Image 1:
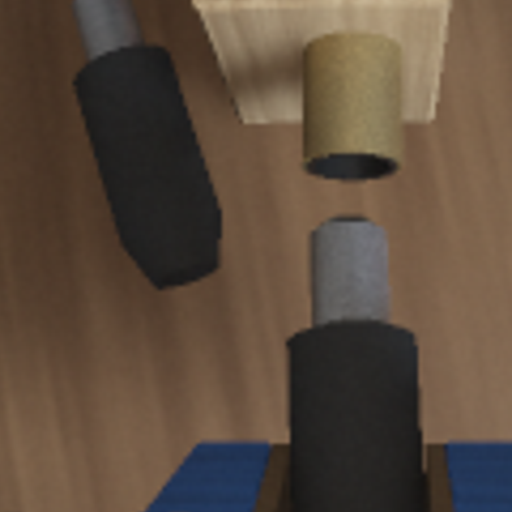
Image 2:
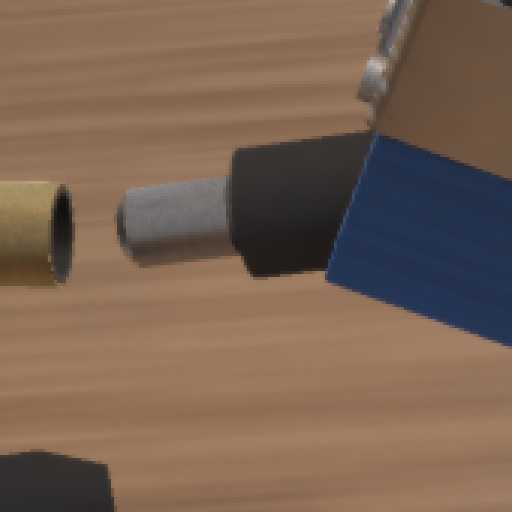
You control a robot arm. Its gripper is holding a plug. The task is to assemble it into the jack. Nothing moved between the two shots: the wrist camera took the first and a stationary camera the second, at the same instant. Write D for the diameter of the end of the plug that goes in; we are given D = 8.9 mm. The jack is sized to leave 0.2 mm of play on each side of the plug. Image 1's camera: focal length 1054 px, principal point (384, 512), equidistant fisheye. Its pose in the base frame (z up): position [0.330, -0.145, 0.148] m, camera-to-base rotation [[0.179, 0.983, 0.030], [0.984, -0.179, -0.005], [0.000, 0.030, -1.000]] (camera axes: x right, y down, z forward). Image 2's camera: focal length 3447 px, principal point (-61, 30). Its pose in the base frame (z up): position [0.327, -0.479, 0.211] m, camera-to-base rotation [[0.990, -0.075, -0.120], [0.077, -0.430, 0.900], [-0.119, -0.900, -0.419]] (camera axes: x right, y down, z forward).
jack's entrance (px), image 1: (352, 167)
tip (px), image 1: (347, 225)
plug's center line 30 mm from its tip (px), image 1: (357, 483)
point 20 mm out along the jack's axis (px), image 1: (351, 334)
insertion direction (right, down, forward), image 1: [0.00, -1.00, -0.03]
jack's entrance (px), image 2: (62, 234)
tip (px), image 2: (124, 229)
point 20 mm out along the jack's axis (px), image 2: (238, 238)
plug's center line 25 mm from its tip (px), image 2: (345, 200)
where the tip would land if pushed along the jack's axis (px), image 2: (60, 228)
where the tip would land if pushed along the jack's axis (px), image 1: (347, 164)
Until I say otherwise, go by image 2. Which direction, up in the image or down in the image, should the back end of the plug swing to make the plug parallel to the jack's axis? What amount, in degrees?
down, 8.5°
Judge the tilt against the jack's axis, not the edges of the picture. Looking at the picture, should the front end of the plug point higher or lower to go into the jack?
higher
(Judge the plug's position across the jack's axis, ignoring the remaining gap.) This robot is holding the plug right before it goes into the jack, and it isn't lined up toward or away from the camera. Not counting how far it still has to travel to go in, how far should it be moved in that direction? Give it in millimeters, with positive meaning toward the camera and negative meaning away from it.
-0.9 mm
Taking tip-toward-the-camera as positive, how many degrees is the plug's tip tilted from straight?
-1.9 degrees
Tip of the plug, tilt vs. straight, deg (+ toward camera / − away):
-1.9°
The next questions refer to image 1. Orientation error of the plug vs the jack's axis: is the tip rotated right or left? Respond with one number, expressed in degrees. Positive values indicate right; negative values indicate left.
-2.2
